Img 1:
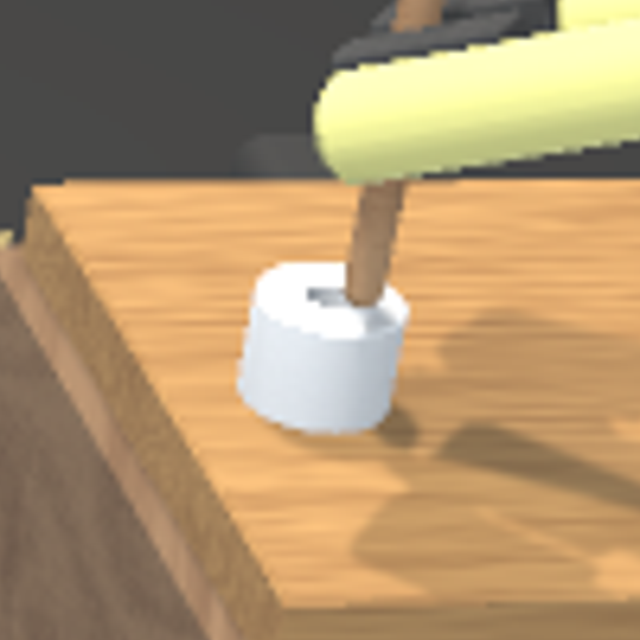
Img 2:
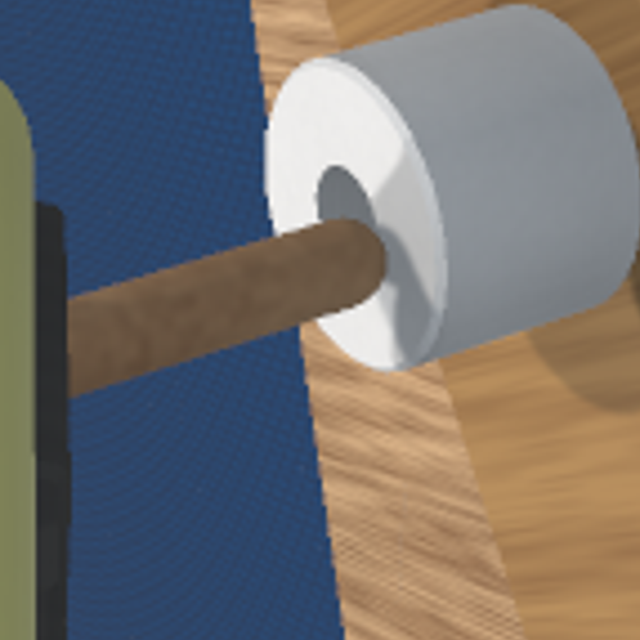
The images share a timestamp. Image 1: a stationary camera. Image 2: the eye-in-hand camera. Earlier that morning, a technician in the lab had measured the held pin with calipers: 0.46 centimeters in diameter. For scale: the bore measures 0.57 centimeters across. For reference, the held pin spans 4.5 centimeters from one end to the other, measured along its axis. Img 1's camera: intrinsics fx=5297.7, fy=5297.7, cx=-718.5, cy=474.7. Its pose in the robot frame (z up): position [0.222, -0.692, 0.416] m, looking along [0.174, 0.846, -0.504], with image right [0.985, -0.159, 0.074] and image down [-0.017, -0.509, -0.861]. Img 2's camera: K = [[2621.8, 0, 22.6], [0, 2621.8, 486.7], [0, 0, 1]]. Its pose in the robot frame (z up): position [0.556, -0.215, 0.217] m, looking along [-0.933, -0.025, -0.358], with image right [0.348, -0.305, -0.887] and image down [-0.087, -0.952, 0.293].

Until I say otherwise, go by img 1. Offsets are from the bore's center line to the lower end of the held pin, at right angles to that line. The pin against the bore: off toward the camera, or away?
toward the camera

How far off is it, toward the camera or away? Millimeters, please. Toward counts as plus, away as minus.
+1 mm

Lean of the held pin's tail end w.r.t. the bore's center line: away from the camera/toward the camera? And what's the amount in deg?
0 degrees
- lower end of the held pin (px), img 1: (360, 305)
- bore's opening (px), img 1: (332, 297)
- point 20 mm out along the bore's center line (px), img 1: (364, 134)
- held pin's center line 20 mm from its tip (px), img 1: (393, 141)
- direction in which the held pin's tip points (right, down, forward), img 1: [-0.07, 0.86, 0.50]
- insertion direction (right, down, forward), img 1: [-0.07, 0.86, 0.50]
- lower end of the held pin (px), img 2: (379, 251)
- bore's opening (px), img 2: (346, 219)
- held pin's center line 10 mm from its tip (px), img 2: (209, 304)
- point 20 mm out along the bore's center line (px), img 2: (2, 323)
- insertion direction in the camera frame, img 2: [0.89, -0.29, 0.36]
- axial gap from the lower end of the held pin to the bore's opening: 0 mm
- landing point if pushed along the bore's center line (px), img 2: (381, 251)
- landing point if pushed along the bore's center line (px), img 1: (359, 306)
